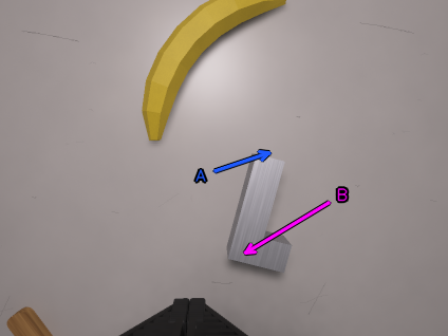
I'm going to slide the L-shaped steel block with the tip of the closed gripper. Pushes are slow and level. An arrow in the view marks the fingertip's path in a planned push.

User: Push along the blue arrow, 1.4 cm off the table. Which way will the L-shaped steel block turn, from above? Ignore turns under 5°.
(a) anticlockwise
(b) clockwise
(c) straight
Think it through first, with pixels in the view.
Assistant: The push goes from (215, 171) to (268, 153).
In the view, it goes mostly right.
The center of mass is at (257, 216).
The push's line passes above the center of mass.
Pushing right, above the center of mass, turns it clockwise.
Answer: b
